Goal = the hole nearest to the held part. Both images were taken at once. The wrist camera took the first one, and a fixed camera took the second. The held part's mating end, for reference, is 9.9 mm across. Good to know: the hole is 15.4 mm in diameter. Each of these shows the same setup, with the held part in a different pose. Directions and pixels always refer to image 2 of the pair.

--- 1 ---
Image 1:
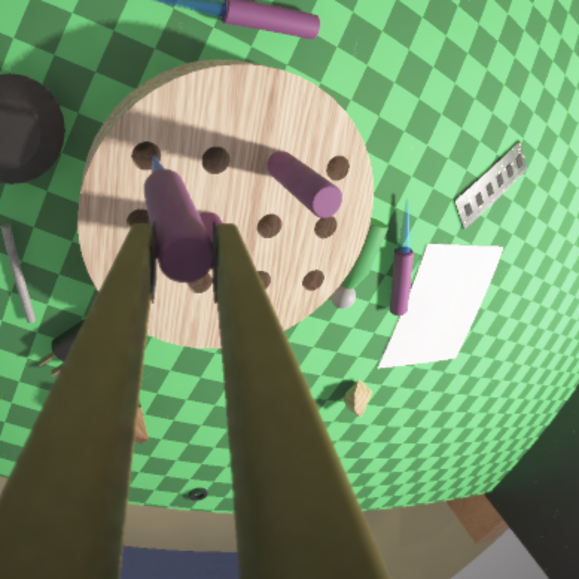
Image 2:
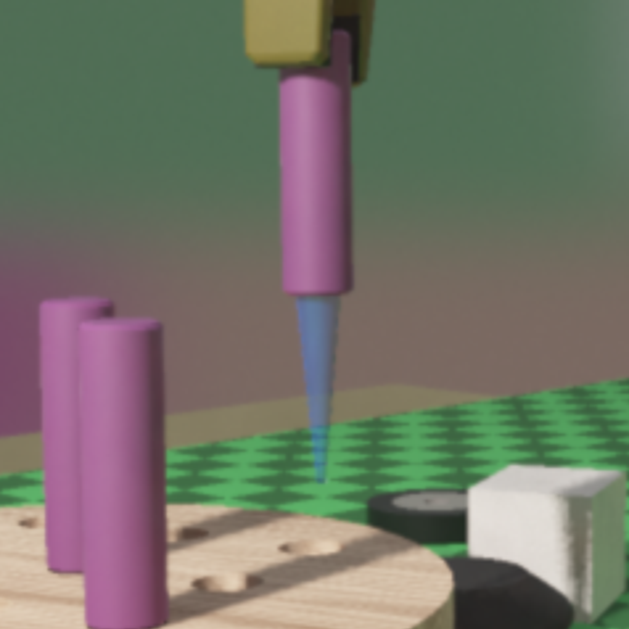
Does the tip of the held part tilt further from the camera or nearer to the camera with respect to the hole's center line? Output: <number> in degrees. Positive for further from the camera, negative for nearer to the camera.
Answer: -0.9
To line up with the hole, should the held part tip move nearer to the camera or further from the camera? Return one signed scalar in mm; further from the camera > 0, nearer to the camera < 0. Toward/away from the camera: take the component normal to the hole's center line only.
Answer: 3

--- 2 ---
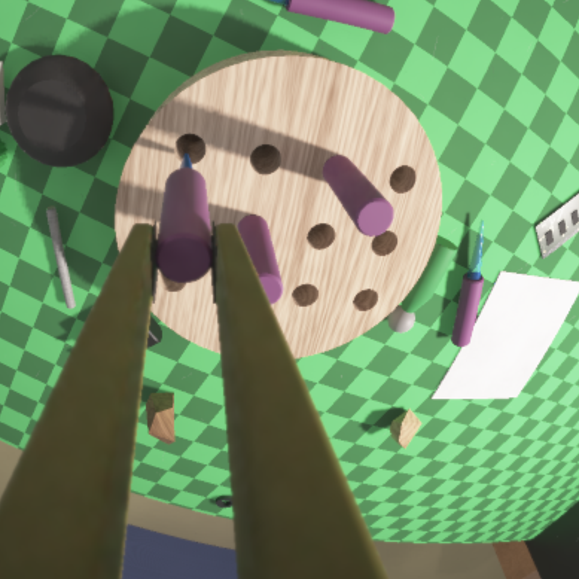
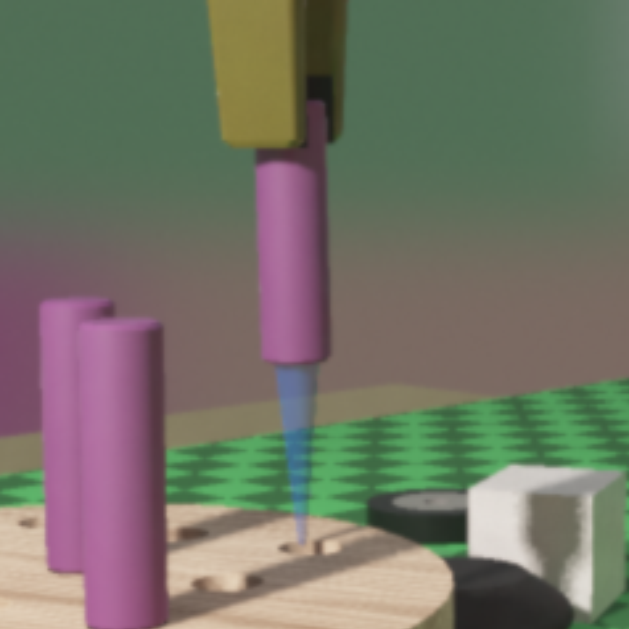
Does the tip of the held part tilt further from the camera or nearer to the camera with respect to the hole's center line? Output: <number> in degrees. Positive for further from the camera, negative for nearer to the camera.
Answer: 2.6
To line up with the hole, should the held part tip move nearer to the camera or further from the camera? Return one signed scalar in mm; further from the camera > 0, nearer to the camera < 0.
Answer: -3

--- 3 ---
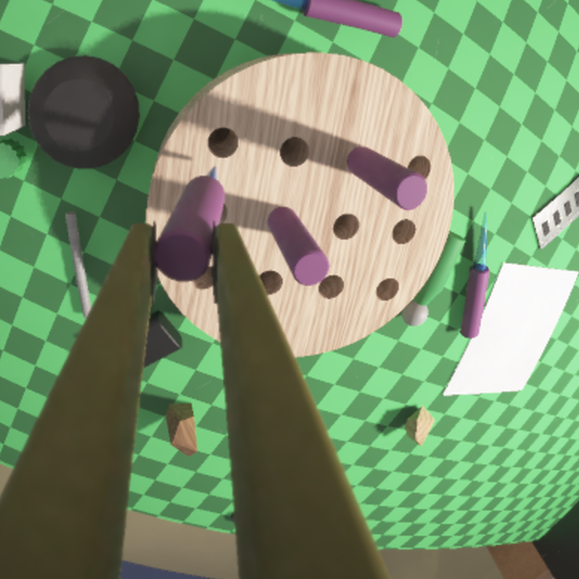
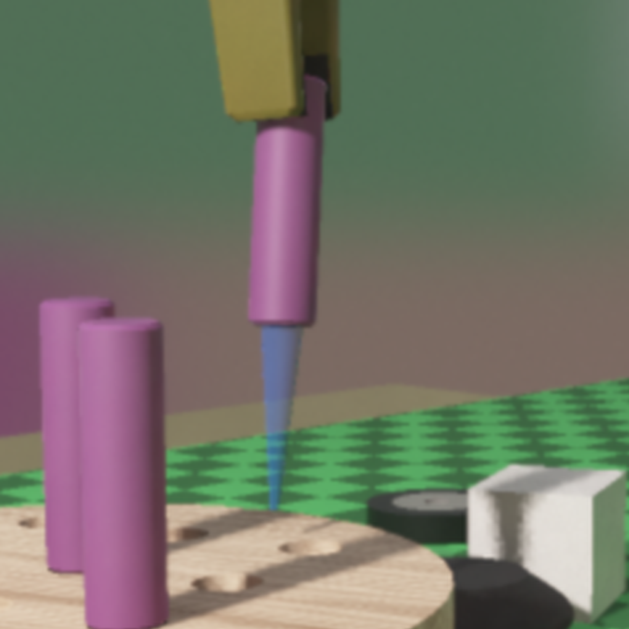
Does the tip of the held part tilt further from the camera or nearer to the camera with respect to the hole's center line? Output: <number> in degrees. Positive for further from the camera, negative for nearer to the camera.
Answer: -8.8
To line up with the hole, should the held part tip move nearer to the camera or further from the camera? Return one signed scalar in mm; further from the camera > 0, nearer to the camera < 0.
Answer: -8

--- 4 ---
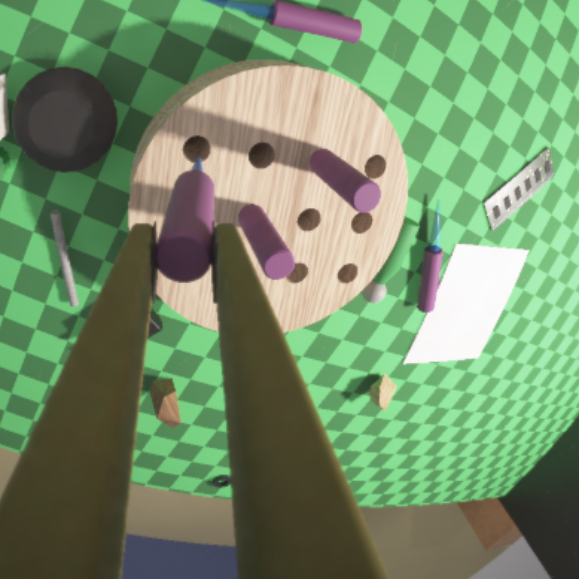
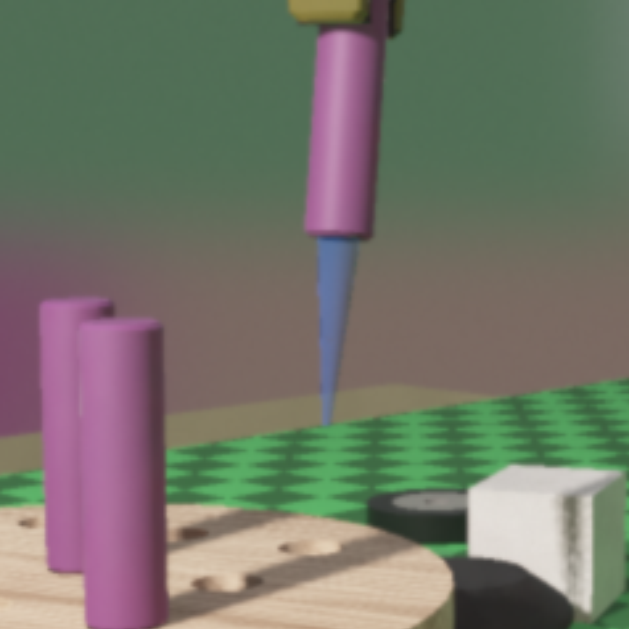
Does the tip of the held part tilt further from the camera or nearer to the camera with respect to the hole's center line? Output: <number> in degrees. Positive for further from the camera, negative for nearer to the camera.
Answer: -8.7
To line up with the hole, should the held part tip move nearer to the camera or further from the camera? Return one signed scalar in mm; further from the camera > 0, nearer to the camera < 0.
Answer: -1
